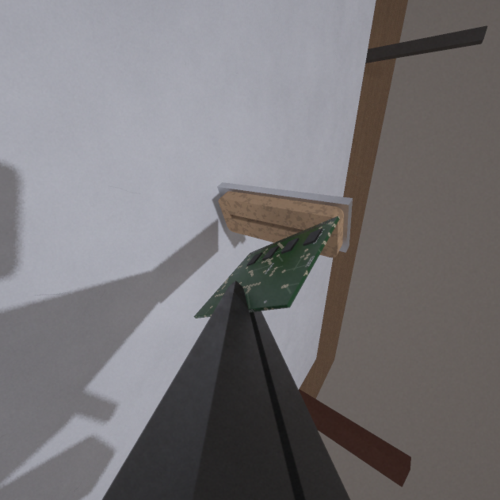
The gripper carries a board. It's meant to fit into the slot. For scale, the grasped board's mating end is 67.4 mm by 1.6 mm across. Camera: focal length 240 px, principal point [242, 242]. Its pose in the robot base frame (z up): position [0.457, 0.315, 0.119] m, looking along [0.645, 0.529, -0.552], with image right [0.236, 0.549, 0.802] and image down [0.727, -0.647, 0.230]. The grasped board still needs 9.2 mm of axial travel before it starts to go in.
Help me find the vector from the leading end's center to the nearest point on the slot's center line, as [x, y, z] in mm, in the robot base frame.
[1.2, 0.0, -14.7]
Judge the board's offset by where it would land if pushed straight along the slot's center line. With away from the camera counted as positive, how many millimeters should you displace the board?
9.2 mm
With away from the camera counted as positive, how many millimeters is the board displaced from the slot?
-9.2 mm
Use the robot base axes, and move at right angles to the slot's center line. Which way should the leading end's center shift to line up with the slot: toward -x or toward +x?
+x
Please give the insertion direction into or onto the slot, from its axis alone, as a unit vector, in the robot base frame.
[0.00, 1.00, 0.00]
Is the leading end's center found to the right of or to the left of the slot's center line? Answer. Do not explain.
right
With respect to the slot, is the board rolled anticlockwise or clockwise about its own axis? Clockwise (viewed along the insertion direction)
anticlockwise
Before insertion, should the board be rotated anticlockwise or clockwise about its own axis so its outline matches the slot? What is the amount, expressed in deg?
clockwise, 34 degrees
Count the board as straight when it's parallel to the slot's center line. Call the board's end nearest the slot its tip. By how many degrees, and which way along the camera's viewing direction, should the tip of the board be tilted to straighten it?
8° toward the camera
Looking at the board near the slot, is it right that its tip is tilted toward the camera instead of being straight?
No
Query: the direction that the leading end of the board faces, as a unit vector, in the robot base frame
[0.13, 0.99, -0.05]
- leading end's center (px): [286, 238]
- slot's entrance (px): [272, 225]
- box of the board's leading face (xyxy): [251, 216, 337, 253]
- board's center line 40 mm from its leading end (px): [251, 285]
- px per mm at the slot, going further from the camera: 1.0
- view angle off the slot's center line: 50 degrees
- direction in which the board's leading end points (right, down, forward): [0.54, -0.56, 0.63]
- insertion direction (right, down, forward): [0.55, -0.65, 0.53]
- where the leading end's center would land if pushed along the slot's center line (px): [293, 228]
